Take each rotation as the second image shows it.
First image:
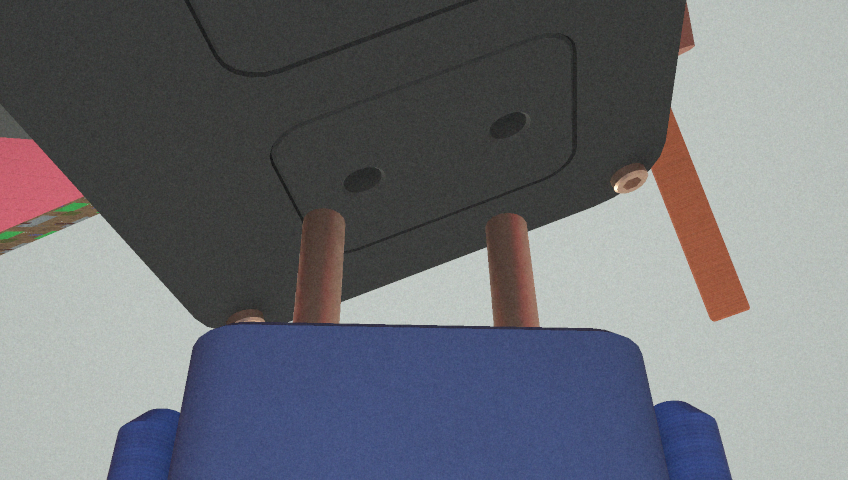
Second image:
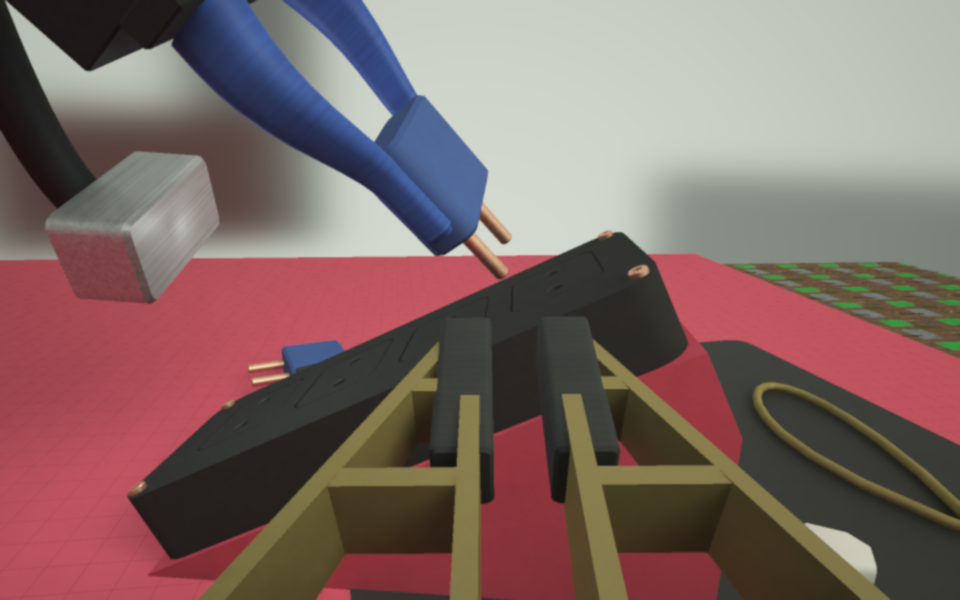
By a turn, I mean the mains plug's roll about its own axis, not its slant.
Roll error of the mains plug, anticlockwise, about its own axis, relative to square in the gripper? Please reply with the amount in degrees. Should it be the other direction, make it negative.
-3
